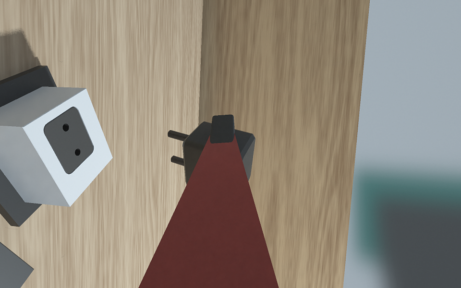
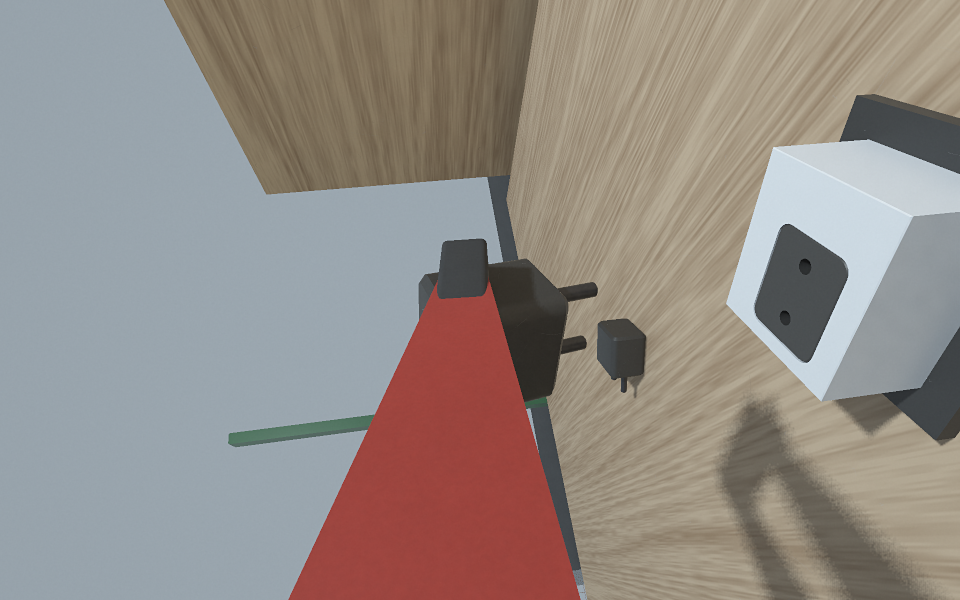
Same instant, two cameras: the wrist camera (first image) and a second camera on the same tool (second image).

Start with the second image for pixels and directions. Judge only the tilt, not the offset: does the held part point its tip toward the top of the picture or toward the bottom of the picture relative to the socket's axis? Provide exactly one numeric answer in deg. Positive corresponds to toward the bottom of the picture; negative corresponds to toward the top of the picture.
-5
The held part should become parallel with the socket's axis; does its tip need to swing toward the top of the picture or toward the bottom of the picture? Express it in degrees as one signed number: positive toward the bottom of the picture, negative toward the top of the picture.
+5
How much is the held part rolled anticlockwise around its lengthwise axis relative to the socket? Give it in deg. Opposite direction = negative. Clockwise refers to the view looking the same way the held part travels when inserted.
0
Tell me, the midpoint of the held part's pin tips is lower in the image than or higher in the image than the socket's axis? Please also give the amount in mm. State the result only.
0.0 mm
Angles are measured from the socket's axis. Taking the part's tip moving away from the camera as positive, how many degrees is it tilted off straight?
14°
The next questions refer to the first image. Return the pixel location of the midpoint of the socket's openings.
[72, 140]
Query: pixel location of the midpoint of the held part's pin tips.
[170, 146]
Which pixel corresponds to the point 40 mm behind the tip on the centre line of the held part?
[232, 165]
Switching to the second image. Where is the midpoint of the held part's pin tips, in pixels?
[589, 316]
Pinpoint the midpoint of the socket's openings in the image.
[794, 293]
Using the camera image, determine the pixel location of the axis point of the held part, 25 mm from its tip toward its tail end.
[512, 332]
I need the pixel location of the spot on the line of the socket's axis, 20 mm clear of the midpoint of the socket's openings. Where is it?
[734, 300]
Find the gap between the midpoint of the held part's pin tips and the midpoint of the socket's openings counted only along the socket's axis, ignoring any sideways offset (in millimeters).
65.8 mm
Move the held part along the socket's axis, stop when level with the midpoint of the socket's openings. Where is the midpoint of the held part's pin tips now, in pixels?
[794, 293]
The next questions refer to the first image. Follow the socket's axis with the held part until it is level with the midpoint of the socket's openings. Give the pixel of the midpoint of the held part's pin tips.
[72, 140]
